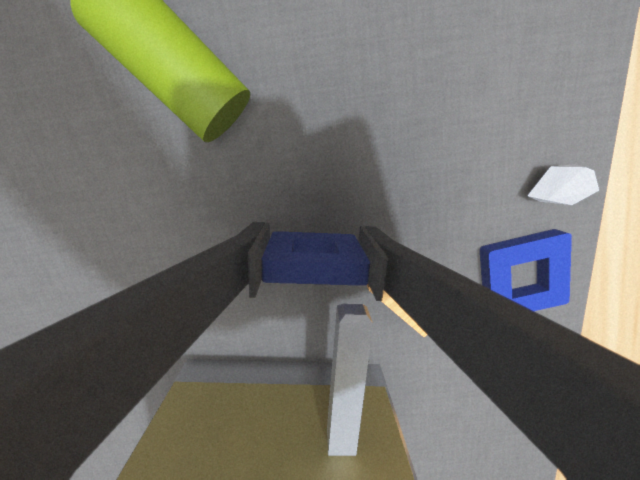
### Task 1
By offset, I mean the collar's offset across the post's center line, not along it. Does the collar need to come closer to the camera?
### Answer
Yes.
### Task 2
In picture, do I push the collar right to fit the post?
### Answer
Yes
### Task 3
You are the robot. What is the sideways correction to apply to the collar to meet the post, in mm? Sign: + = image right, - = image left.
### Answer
+13.8 mm
